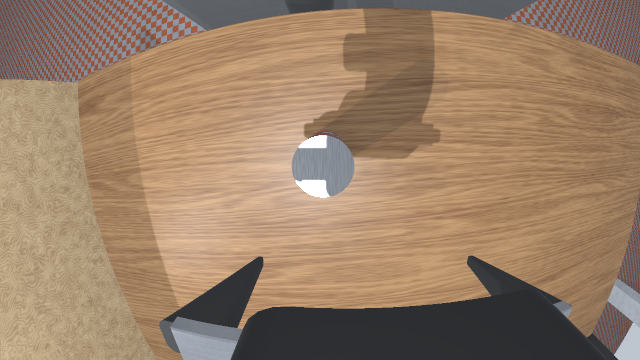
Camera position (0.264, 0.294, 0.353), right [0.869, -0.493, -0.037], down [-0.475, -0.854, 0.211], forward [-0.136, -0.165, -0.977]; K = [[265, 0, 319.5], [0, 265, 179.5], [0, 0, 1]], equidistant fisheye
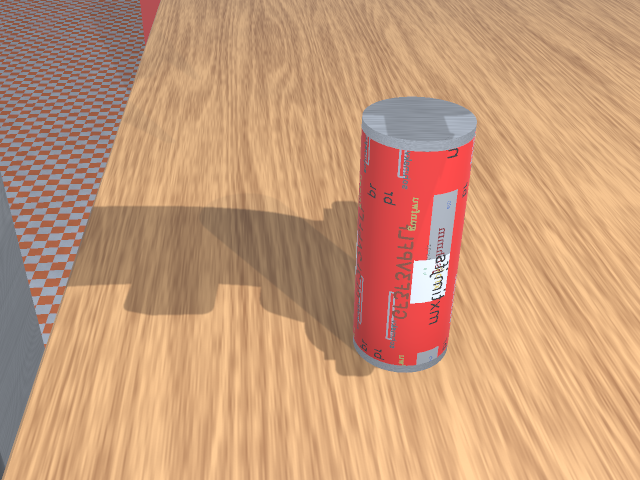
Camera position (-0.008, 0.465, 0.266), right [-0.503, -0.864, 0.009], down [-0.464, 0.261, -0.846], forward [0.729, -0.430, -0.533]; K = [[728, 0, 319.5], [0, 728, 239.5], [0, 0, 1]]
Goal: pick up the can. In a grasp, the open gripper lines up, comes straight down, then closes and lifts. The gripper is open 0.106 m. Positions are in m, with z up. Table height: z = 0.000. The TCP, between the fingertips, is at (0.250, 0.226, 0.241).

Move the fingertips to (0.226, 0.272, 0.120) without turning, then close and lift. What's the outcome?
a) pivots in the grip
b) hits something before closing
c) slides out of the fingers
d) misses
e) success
e

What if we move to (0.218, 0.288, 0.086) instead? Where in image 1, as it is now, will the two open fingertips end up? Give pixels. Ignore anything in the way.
(243, 150) and (345, 151)

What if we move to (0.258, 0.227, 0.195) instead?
(289, 219) and (447, 220)
